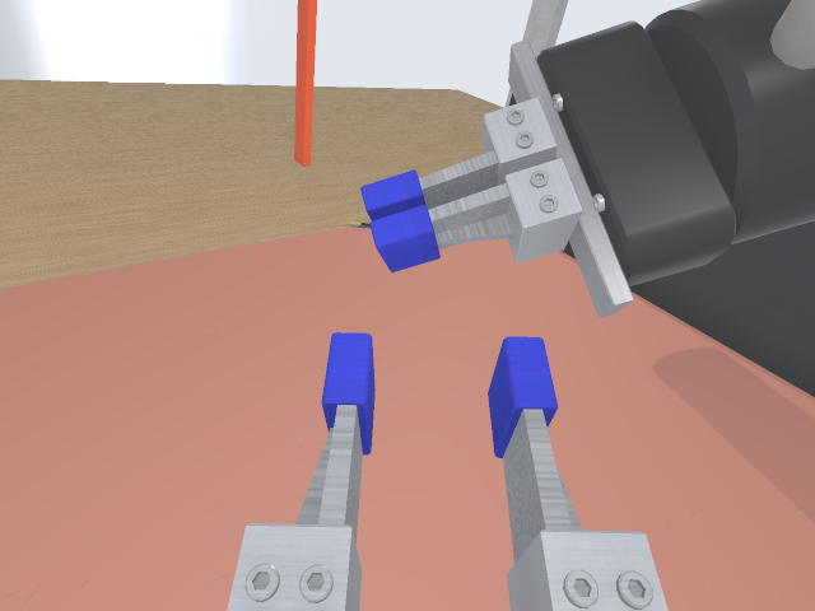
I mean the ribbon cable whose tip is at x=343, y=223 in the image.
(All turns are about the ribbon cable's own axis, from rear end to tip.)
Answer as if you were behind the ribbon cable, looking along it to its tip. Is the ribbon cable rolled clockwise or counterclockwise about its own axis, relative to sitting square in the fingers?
counterclockwise
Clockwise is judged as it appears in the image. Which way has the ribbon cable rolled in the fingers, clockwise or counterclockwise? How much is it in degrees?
25 degrees clockwise
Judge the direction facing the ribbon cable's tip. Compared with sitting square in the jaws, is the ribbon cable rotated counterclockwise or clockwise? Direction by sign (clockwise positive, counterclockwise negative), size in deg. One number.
+25
